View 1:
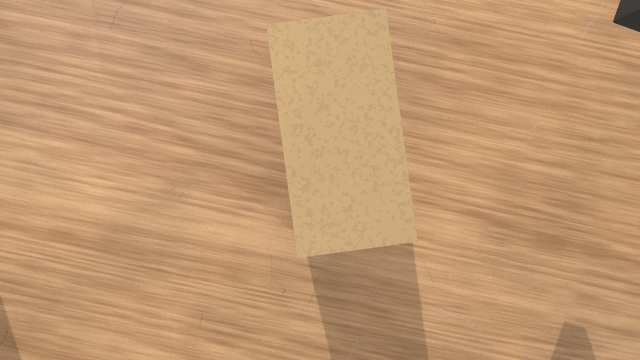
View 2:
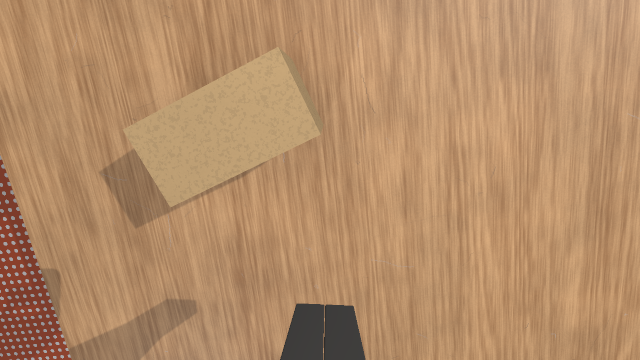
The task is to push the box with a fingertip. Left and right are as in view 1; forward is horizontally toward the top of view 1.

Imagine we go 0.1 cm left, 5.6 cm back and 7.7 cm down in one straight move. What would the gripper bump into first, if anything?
Nothing
